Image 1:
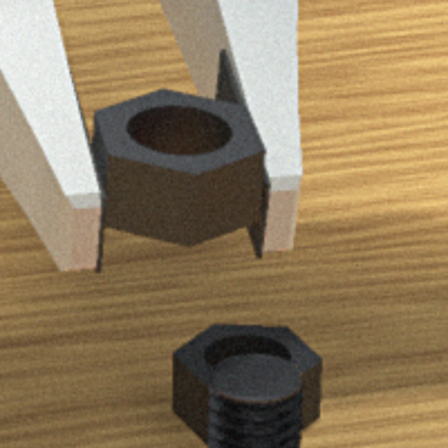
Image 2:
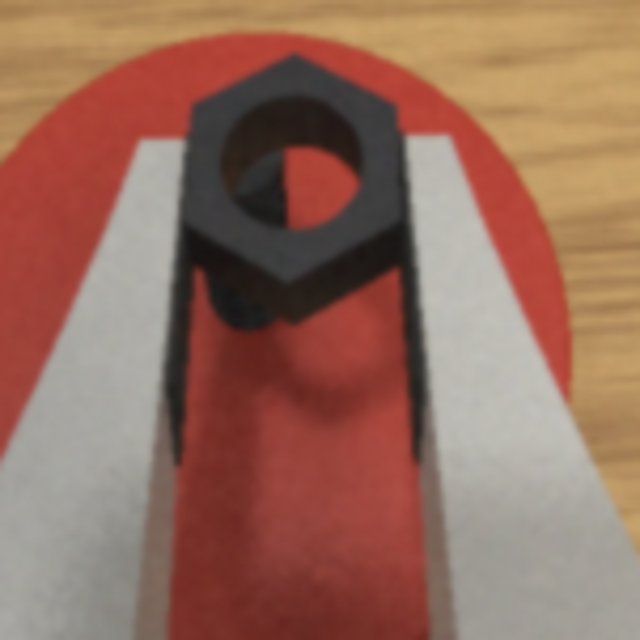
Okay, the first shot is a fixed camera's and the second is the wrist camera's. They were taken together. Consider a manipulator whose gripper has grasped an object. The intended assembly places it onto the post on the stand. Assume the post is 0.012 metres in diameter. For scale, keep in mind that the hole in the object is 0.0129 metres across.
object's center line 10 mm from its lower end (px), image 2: [291, 161]
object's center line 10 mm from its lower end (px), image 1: [179, 131]
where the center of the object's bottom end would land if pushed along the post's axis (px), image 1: [172, 327]
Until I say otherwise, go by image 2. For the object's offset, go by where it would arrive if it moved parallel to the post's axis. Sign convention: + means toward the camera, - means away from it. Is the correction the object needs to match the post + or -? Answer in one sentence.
The correction is -.
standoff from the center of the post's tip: 17.3 mm
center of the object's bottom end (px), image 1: [174, 203]
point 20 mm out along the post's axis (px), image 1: [259, 228]
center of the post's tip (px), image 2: [233, 149]
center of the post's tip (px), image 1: [256, 375]
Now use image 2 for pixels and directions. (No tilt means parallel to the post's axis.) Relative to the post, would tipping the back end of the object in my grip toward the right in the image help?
Yes
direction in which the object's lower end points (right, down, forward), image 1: [-0.07, 0.85, 0.52]
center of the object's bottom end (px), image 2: [297, 210]
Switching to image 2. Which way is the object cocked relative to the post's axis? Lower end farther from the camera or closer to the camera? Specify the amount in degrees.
closer, 4°
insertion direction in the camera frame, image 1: [-0.02, 0.88, 0.48]
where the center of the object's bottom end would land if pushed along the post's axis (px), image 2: [299, 274]
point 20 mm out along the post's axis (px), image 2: [223, 65]
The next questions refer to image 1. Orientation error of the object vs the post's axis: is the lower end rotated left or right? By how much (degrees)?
left, 3°
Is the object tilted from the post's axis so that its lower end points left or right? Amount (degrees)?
left, 3°
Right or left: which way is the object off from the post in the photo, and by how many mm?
Left, 10.4 mm
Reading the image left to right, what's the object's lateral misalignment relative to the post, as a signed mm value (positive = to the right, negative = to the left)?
-10.4 mm
